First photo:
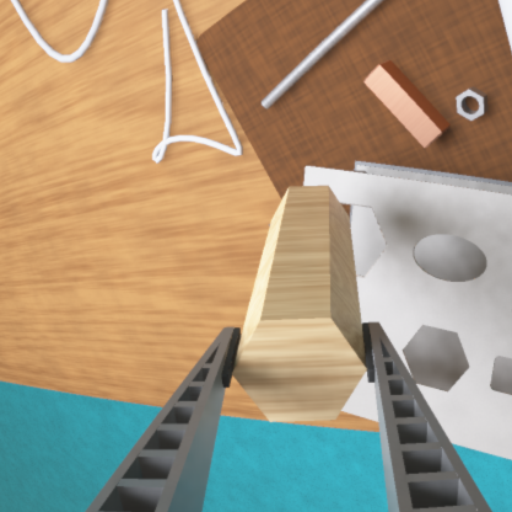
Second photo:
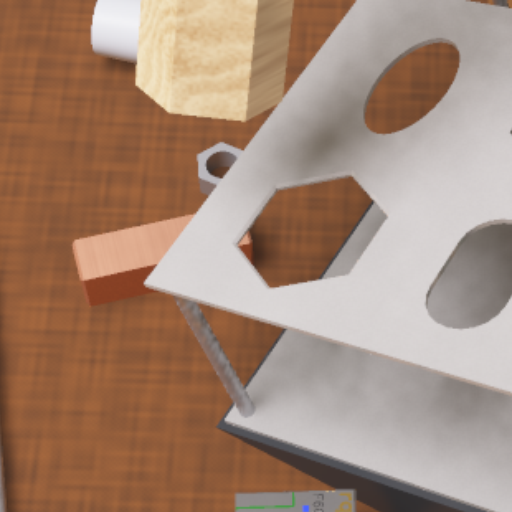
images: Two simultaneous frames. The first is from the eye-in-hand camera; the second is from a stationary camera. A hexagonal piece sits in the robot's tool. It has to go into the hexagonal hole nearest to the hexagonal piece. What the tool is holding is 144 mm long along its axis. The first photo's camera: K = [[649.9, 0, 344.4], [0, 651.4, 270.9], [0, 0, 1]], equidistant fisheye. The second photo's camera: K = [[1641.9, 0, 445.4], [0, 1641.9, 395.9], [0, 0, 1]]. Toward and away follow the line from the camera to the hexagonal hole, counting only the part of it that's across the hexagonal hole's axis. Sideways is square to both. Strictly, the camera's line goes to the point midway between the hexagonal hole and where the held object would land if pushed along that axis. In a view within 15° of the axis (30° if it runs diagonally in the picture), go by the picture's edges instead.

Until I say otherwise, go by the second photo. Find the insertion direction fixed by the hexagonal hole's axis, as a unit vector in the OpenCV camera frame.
[0.24, 0.59, 0.77]
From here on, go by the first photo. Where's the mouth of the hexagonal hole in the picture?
(349, 239)
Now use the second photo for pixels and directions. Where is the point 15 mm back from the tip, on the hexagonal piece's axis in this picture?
(214, 37)
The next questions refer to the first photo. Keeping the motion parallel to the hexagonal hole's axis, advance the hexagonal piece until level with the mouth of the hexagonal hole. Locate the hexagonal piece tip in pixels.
(353, 211)
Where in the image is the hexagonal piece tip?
(310, 218)
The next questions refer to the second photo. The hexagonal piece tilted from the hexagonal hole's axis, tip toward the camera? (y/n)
yes
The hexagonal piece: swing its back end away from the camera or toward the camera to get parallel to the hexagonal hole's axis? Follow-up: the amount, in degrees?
13° toward
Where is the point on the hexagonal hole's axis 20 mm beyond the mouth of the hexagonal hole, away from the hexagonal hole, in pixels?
(287, 177)
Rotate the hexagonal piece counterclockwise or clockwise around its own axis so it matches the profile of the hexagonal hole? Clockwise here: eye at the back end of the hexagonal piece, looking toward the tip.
clockwise
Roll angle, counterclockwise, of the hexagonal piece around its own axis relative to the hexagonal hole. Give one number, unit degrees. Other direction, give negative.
+5
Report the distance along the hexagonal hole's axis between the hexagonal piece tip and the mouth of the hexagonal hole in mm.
46 mm
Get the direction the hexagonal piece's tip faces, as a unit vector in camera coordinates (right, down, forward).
[-0.16, 0.85, 0.51]
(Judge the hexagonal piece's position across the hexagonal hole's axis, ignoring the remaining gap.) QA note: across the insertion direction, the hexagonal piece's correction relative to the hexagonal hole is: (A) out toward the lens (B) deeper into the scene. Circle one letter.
A
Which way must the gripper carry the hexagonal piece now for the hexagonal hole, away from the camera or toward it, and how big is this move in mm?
Toward the camera, 12 mm.
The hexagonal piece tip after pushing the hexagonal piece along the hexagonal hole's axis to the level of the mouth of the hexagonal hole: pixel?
(267, 214)
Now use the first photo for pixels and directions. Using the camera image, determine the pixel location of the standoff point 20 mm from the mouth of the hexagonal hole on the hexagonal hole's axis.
(332, 243)
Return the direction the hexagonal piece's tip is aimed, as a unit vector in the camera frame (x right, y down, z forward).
[-0.03, -0.37, 0.93]
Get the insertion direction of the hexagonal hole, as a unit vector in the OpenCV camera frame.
[0.46, -0.15, 0.87]
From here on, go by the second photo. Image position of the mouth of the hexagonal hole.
(310, 228)
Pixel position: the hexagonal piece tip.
(209, 92)
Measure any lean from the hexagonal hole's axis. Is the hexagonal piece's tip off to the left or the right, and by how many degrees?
The left, 28°
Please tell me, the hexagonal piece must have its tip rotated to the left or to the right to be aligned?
To the right.
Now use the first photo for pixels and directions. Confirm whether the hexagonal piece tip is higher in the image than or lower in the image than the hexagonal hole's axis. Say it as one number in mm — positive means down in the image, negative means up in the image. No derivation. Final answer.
-14
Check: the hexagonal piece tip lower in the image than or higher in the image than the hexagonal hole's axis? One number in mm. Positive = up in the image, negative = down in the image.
+14
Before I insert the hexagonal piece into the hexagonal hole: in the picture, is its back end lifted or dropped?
Dropped
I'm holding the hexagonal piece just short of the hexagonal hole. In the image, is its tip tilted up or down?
Up
